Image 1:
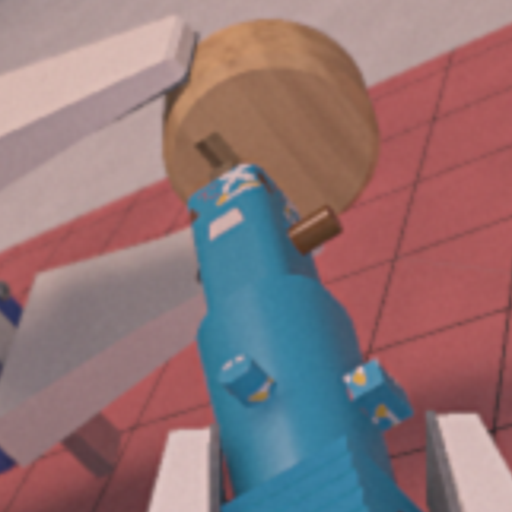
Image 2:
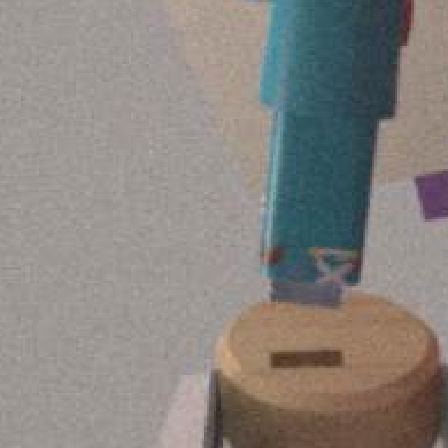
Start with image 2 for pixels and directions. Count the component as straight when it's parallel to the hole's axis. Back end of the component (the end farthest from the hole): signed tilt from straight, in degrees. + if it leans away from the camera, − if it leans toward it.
2°

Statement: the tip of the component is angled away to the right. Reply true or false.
false

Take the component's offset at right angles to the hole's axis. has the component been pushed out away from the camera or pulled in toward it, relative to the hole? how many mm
pushed out away from the camera, 2.1 mm

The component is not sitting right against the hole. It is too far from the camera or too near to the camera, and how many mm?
Too far from the camera, by 2.1 mm.

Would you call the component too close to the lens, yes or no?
No
